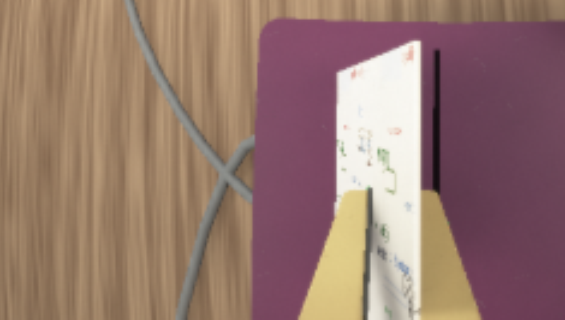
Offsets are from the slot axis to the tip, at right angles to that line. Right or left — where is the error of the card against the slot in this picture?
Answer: Left

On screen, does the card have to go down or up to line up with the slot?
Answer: Up

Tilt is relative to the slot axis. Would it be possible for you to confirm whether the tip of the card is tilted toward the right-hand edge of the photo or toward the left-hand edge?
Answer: It is tilted toward the left-hand edge.
